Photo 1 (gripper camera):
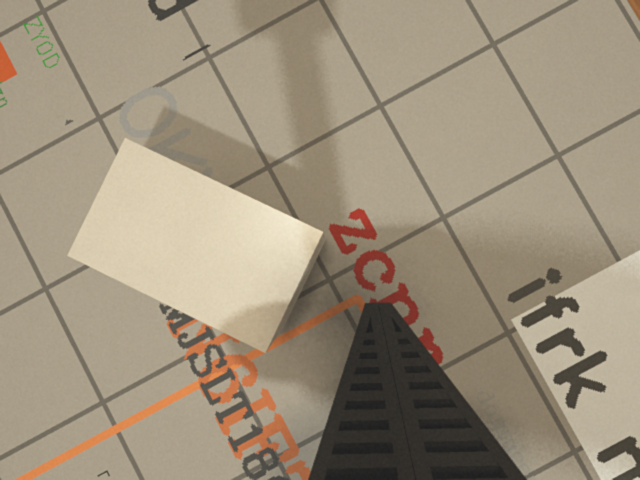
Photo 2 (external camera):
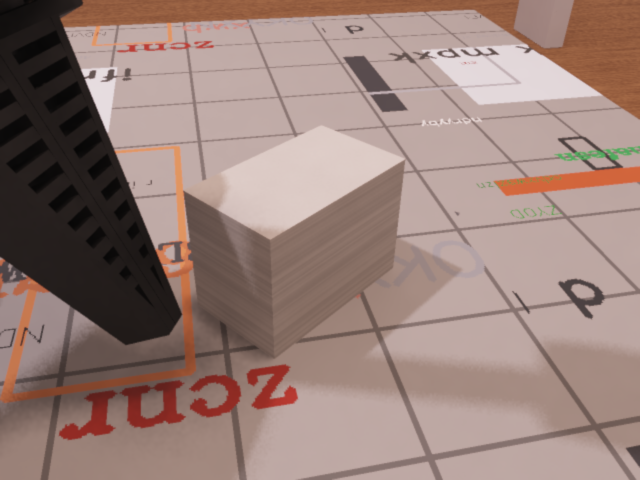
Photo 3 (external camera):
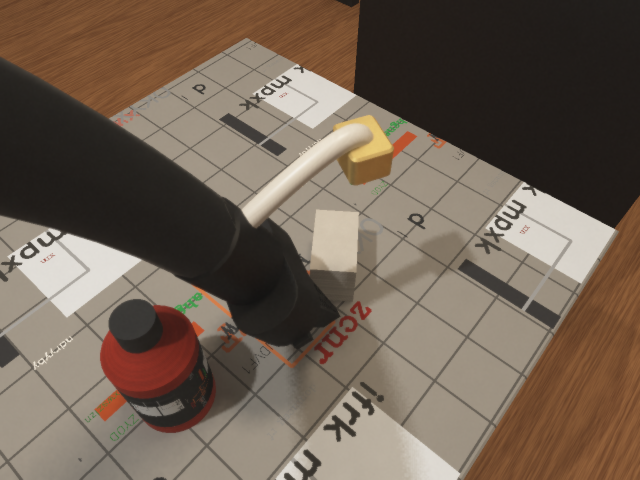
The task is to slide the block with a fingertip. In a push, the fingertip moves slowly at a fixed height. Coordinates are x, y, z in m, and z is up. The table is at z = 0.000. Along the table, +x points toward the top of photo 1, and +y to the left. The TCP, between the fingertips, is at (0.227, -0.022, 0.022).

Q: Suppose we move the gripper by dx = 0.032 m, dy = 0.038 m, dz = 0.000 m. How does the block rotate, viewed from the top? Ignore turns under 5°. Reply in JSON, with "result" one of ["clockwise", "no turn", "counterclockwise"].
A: {"result": "counterclockwise"}

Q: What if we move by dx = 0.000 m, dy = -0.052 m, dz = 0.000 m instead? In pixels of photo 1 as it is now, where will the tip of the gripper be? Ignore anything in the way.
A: (528, 323)

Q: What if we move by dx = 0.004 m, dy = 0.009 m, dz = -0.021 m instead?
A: (348, 304)

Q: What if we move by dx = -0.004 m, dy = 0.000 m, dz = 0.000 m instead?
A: (377, 334)
